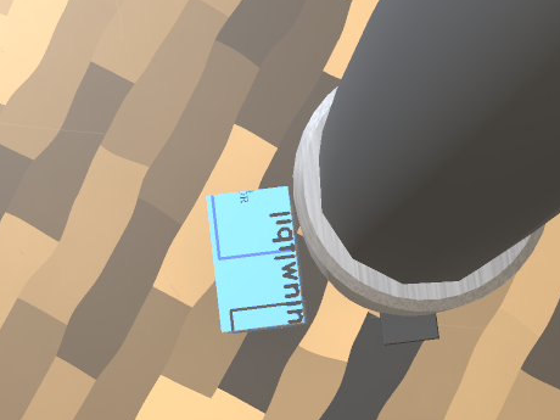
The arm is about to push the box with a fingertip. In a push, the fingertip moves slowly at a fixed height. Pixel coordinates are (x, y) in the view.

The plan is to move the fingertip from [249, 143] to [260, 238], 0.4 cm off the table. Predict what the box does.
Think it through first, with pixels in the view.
In the view, it goes mostly down.
The center of mass is at [260, 264]. Projected to the push's height, it's at [263, 268].
The push's line passes through the center of mass.
Pushing down, through the center of mass, slides it with almost no turn.
Answer: It slides along with almost no turn.
